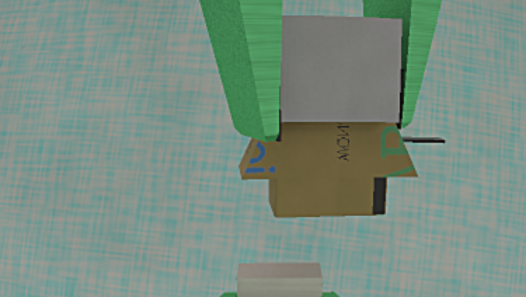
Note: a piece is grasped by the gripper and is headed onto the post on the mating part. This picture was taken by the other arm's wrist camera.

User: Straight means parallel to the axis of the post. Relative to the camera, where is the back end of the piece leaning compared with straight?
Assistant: Away from the camera

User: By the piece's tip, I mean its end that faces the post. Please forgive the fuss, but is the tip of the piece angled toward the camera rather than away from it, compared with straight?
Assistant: Yes

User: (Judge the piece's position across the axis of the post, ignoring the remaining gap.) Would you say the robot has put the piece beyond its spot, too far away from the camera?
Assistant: Yes

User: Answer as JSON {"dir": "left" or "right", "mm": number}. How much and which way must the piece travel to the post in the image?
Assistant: {"dir": "left", "mm": 12}

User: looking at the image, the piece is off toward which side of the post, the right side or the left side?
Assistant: the right side
